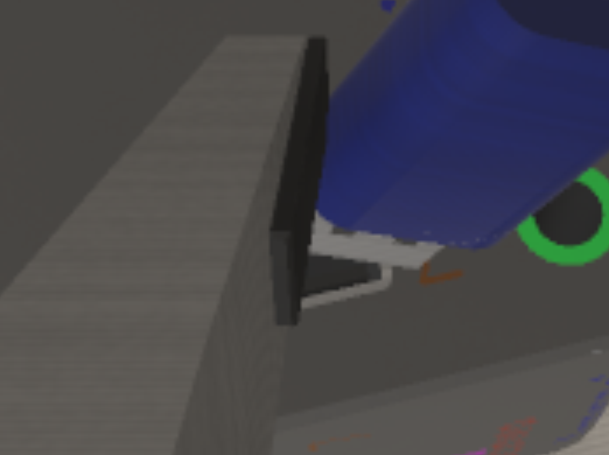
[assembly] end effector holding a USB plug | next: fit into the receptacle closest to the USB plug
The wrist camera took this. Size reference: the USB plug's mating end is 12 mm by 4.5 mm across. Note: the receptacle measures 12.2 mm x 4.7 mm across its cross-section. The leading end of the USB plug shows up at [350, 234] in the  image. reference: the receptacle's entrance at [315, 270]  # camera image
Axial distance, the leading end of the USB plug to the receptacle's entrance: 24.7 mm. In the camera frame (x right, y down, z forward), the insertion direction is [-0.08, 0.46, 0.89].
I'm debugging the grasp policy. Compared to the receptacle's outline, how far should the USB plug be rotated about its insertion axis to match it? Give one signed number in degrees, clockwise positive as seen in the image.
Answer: -15°
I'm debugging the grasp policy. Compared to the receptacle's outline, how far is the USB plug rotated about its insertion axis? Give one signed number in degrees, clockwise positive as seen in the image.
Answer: 15°
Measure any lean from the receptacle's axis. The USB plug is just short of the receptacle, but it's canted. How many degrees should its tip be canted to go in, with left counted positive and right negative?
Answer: -21°
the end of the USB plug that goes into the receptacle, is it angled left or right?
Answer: left
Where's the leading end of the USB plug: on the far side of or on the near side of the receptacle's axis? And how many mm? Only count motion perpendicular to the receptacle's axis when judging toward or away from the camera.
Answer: near side, 5 mm
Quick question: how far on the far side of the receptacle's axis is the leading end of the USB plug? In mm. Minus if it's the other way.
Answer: -5
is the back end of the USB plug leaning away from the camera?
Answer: yes
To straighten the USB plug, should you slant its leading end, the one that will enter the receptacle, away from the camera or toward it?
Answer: away
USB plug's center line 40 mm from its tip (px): [582, 6]
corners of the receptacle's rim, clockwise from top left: [248, 261], [372, 233], [383, 279], [258, 308]
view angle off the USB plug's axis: 30°
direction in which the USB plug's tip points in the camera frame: [-0.42, 0.47, 0.78]
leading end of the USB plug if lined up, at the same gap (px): [311, 180]
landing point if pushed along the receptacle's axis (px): [349, 317]
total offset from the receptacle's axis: 6 mm
